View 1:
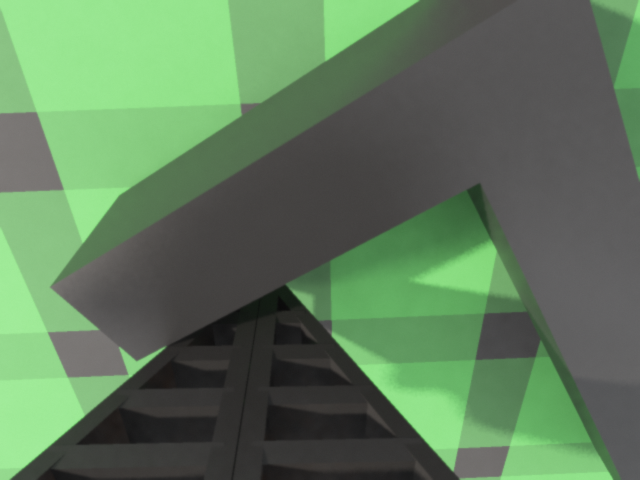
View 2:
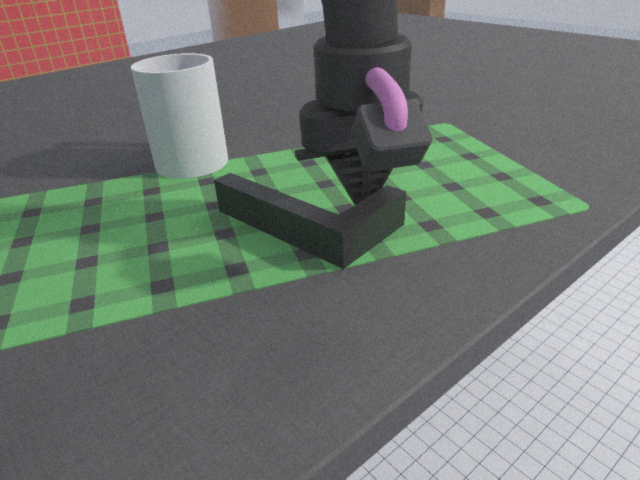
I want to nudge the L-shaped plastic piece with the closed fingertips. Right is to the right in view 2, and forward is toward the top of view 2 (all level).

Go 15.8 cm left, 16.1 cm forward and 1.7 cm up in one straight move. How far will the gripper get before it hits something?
About 14.5 cm
